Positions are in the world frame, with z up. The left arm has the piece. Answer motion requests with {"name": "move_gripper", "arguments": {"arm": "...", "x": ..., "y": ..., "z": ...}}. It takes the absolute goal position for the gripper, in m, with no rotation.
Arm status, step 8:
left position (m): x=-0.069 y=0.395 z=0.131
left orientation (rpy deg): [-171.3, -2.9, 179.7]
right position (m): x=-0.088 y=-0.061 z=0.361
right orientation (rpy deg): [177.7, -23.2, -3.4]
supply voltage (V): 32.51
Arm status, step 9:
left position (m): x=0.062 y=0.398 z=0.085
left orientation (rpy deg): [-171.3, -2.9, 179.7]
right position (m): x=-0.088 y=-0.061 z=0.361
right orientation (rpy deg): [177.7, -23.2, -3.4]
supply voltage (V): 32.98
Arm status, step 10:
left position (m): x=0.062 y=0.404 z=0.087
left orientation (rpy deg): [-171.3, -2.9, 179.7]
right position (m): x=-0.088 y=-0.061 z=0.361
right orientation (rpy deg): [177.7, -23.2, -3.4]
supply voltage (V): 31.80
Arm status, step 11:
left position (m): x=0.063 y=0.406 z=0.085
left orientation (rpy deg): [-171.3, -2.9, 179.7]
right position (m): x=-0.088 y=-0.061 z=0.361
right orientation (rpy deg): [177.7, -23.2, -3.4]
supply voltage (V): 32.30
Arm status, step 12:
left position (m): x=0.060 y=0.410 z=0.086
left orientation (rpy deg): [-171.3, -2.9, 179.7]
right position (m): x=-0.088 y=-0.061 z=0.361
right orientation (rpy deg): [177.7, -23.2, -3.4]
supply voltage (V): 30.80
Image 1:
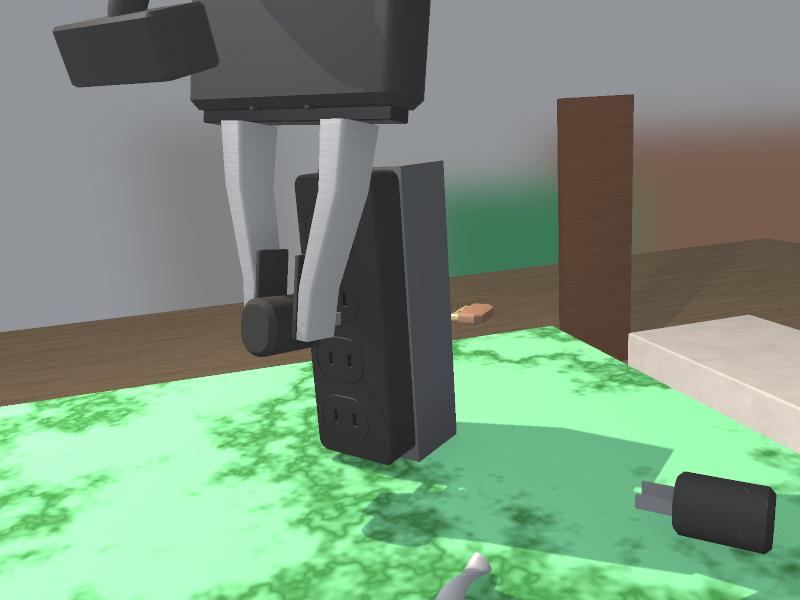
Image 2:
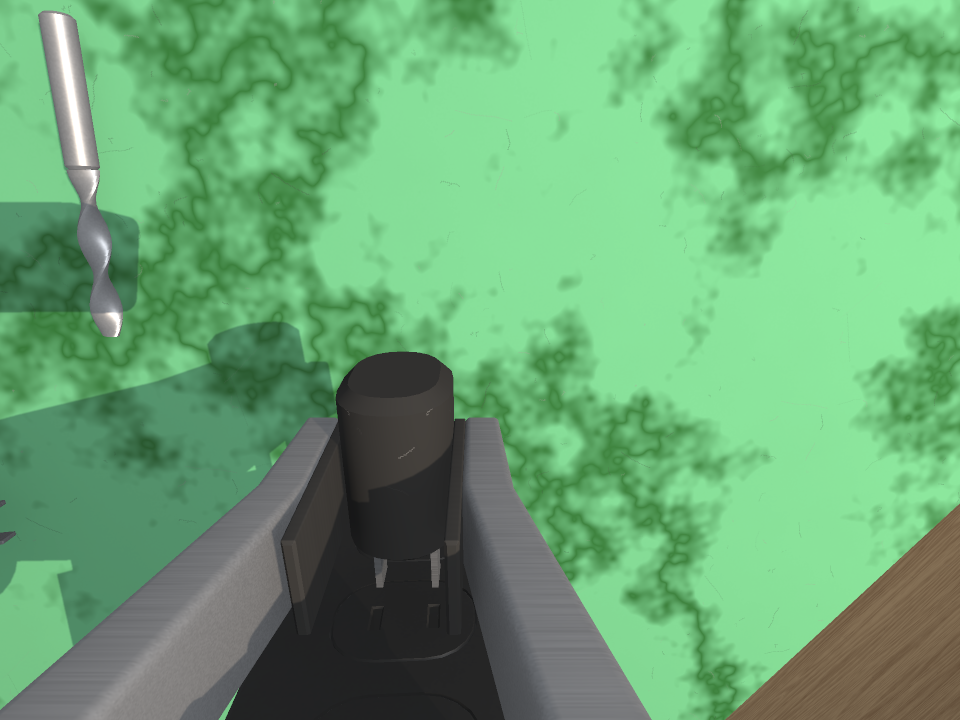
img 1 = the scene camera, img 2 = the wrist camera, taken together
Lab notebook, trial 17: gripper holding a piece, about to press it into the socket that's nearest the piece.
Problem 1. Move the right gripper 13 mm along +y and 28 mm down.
{"name": "move_gripper", "arguments": {"arm": "right", "x": -0.088, "y": -0.048, "z": 0.333}}
